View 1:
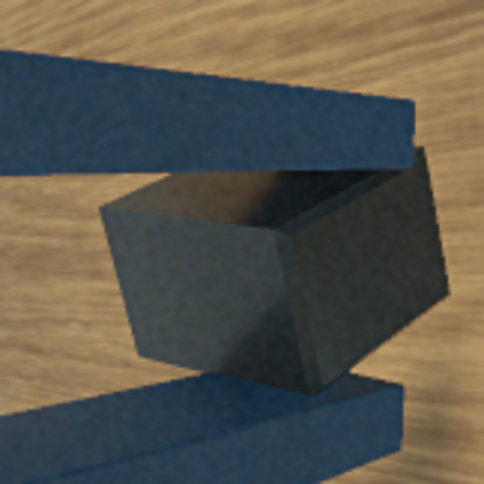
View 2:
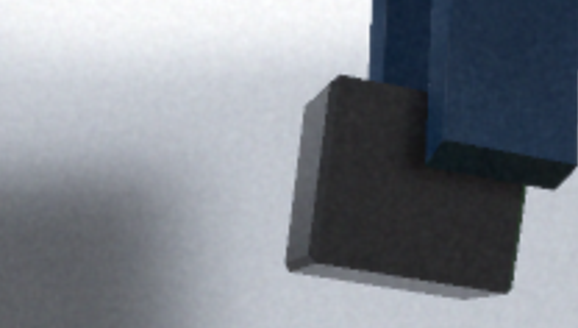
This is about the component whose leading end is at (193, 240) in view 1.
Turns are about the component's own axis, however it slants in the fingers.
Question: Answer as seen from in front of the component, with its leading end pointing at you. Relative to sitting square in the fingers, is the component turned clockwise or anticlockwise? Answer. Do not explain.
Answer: Clockwise
